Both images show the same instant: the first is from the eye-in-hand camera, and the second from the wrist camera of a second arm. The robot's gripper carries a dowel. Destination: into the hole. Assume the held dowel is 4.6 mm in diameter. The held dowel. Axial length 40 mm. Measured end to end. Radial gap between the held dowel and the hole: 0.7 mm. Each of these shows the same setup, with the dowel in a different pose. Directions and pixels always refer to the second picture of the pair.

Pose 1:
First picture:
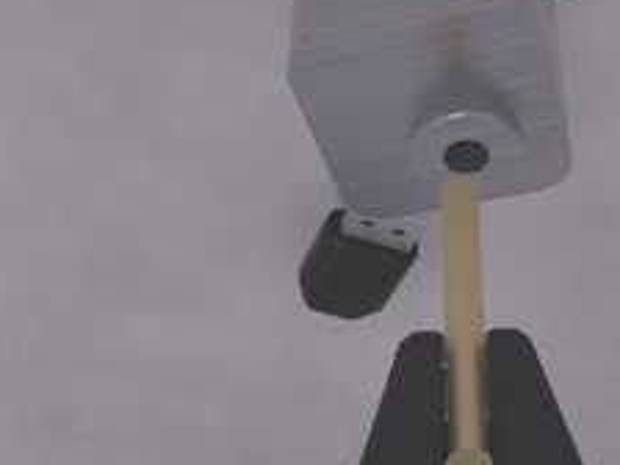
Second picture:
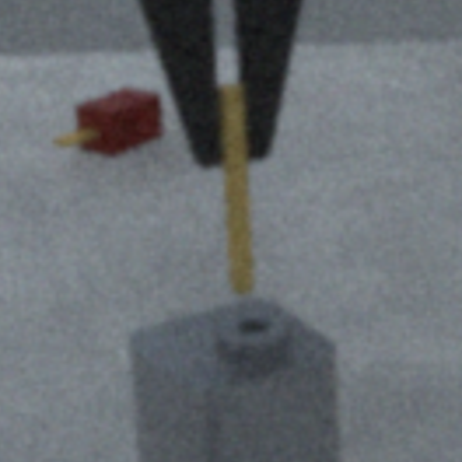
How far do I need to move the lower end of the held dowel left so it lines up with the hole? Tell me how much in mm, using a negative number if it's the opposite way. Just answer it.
-1.6

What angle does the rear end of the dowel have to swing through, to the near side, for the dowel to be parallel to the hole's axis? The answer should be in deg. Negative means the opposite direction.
0

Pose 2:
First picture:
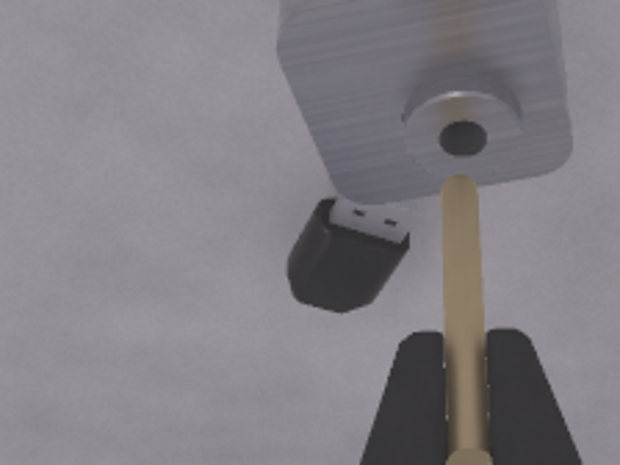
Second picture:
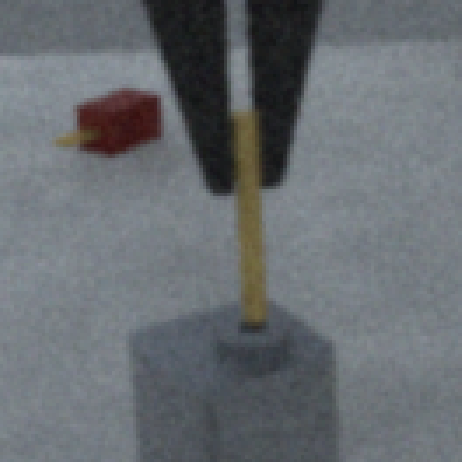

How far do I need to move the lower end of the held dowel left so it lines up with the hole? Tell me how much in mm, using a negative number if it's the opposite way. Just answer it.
+0.5

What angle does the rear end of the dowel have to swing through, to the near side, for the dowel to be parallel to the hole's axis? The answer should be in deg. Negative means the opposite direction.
0

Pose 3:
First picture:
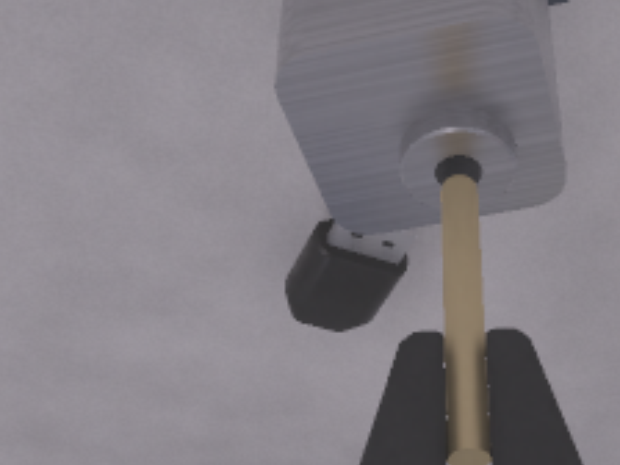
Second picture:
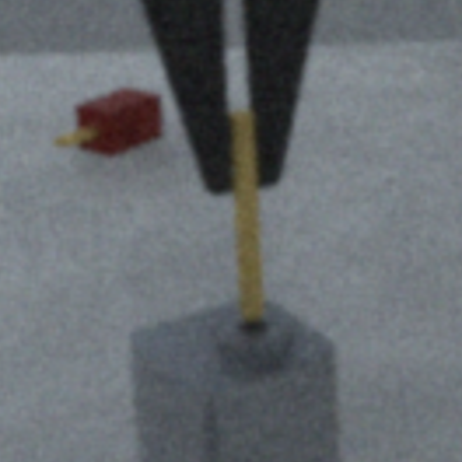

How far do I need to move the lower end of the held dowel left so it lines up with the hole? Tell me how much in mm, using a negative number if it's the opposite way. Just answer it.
0.0

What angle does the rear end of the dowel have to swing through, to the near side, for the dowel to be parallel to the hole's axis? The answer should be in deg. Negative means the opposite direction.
0

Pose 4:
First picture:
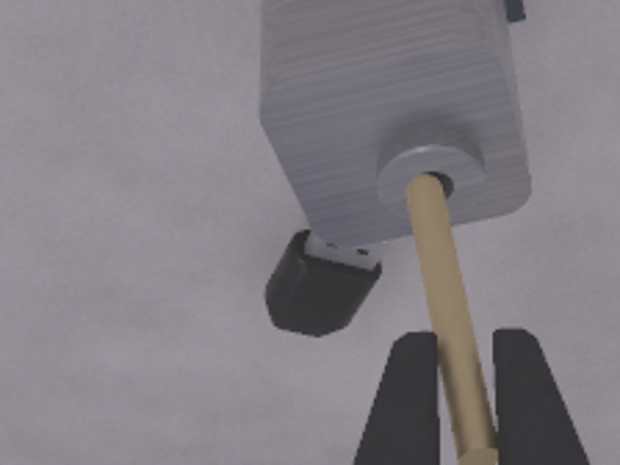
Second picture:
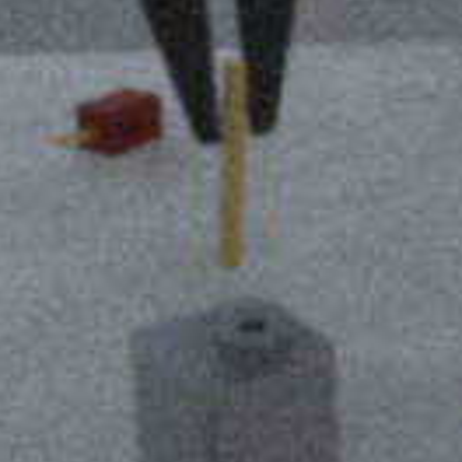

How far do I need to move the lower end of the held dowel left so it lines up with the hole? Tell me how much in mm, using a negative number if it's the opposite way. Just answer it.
-4.0

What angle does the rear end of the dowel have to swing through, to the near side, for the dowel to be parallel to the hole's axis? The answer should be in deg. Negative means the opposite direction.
+1
